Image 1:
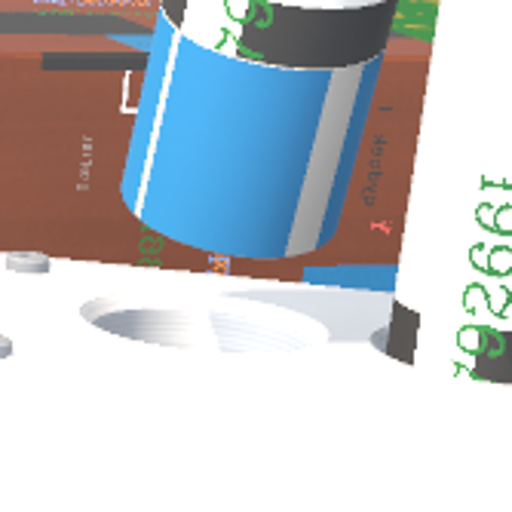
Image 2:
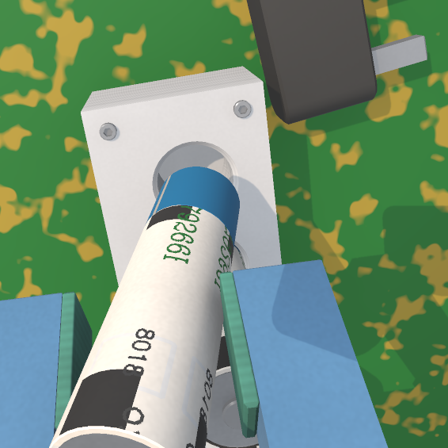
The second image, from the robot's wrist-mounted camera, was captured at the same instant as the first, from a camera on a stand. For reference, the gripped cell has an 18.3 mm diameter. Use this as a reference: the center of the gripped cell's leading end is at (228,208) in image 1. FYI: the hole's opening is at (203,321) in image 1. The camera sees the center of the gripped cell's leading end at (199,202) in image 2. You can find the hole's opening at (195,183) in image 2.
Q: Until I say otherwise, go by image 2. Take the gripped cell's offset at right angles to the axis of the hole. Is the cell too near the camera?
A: No
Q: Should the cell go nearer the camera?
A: Yes
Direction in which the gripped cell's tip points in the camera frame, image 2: [0.21, -0.43, 0.88]
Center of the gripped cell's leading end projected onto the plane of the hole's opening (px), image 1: (213,323)
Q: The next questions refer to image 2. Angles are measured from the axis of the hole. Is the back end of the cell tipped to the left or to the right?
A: left
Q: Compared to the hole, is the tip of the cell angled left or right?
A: Right.
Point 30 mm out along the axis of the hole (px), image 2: (209,238)
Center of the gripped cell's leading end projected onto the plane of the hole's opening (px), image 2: (195,186)
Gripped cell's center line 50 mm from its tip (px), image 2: (148,379)
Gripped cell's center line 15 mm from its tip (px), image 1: (268,42)
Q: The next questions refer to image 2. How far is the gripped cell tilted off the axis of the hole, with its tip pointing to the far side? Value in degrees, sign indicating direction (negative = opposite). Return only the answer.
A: -5
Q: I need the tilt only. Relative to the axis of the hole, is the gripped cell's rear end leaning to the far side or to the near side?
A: Far side
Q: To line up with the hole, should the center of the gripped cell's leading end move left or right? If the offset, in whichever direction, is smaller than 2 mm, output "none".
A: none
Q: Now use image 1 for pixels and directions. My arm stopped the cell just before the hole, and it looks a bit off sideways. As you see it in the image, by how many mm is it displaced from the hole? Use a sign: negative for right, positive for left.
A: -0.8 mm
